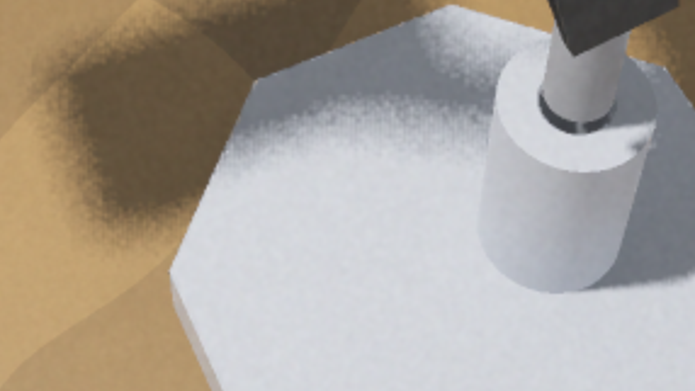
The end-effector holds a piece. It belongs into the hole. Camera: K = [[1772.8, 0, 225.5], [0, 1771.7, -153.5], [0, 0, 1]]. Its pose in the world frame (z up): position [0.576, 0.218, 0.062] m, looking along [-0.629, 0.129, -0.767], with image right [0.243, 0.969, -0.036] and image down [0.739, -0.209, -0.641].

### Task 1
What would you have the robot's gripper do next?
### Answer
It's lined up and straight, so push it straight in.
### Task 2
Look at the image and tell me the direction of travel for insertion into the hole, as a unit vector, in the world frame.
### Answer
[0.00, 0.00, -1.00]
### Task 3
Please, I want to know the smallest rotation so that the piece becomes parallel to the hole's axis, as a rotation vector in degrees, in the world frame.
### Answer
[0, 0, 0]
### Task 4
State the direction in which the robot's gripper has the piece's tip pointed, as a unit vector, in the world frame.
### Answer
[0.00, 0.00, -1.00]
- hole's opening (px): [576, 101]
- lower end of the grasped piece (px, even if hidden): [577, 96]
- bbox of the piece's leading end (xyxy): [550, 74, 603, 118]
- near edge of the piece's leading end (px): [572, 118]
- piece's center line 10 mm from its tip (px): [584, 63]
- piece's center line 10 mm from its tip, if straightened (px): [584, 63]
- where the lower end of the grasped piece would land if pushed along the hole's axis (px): [576, 101]
